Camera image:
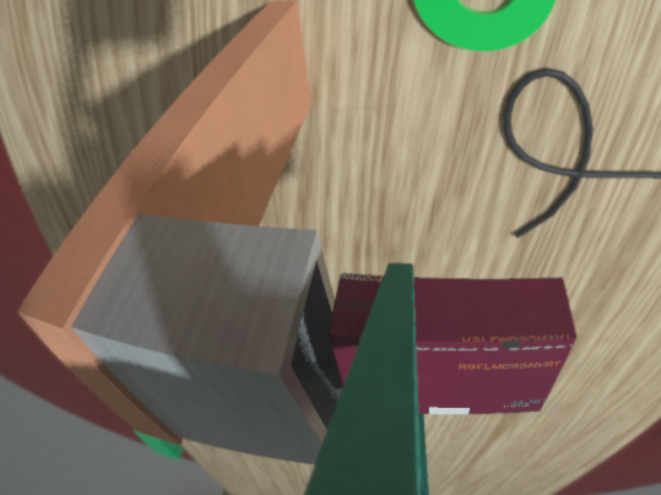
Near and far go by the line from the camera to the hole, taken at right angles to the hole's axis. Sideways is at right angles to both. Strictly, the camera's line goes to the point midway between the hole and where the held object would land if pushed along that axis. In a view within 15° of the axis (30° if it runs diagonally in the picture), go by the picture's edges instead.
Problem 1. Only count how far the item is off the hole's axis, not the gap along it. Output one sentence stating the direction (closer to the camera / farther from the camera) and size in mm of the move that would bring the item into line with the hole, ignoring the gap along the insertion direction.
Move it 4.3 mm closer to the camera.
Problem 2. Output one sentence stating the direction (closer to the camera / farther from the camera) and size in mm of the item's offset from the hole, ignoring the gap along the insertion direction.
The item is 4.3 mm farther from the camera.
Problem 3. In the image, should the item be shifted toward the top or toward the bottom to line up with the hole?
Toward the bottom
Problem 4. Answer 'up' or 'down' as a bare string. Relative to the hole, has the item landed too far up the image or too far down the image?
up
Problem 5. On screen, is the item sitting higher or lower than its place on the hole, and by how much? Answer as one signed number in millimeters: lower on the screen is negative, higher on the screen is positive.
+4.1 mm
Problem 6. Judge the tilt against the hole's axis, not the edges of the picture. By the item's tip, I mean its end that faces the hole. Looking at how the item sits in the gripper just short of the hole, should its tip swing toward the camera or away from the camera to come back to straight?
Its tip should swing 2° away from the camera.
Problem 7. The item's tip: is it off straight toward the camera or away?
Toward, by 2°.
